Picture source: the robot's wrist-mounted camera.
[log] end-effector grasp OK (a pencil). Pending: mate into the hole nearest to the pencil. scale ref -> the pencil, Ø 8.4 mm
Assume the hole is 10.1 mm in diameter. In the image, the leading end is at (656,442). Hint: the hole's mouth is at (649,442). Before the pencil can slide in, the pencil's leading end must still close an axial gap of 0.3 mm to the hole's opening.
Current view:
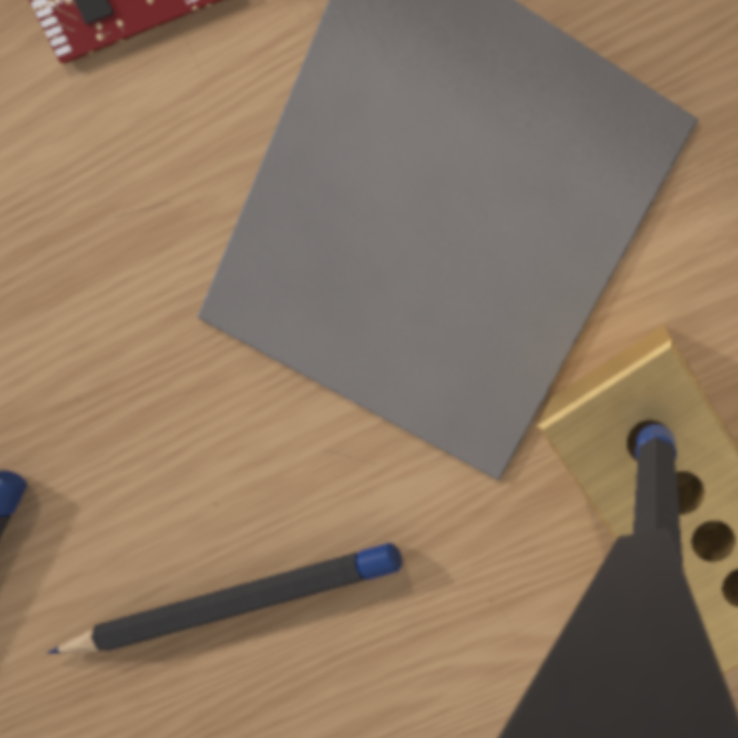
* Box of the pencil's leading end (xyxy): [641, 428, 670, 456]
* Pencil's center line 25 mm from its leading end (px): (656,477)
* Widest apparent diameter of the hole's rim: 47 px
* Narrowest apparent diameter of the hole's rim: 45 px
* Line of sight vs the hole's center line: 13°
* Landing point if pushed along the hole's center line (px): (656,442)

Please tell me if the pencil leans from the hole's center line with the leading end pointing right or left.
Right

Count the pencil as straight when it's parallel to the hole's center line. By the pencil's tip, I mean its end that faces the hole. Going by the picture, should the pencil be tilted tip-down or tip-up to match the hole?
tip-down
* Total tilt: 4°
